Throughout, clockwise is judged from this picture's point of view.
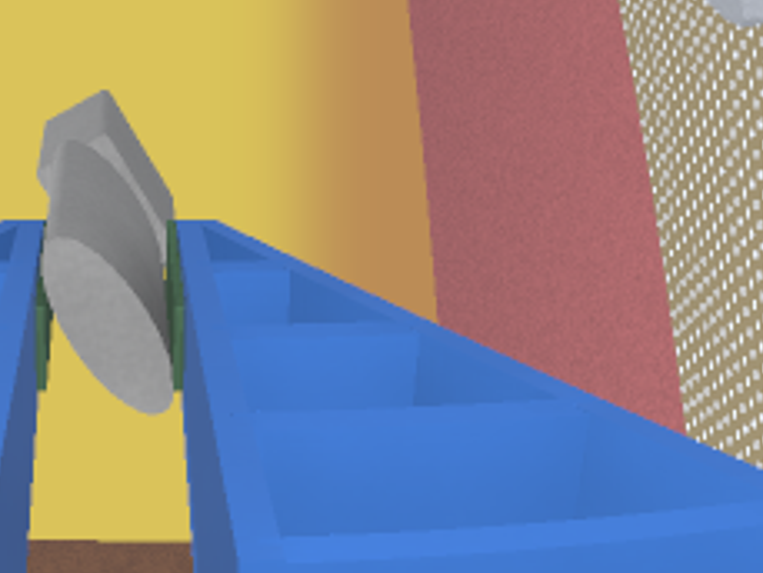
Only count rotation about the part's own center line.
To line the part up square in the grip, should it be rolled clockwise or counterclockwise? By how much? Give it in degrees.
clockwise, 30°
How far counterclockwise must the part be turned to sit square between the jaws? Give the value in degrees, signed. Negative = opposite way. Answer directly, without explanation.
-30
